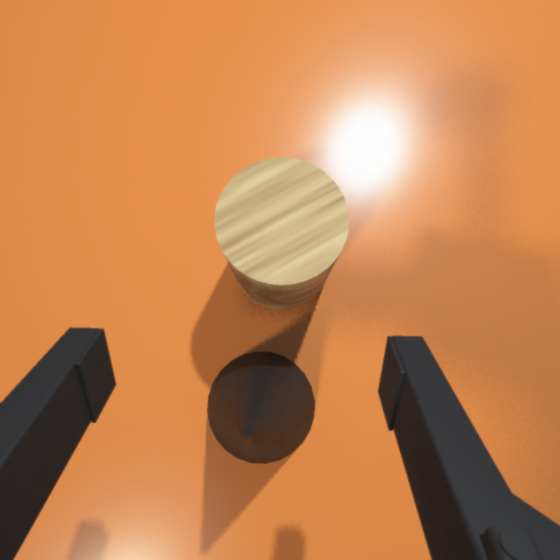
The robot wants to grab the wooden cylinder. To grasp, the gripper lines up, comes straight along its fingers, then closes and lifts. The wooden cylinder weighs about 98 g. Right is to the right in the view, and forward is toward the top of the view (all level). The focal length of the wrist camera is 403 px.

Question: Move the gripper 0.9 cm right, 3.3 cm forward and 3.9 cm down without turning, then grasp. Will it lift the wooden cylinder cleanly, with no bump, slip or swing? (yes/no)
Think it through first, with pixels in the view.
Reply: Open fingertips: (180, 276) and (376, 281)
Their height above the table: 6.6 cm
Way in: clear.
The fingers overlap it by 0.3 cm from their tips.
They meet a corner or a slope.
That's too steep for friction to hold.
Answer: no

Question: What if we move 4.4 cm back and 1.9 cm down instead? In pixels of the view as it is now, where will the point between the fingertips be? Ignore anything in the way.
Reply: (248, 504)

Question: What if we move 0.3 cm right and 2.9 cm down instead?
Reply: (260, 362)

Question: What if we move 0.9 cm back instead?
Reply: (245, 392)

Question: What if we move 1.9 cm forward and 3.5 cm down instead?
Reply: (254, 312)
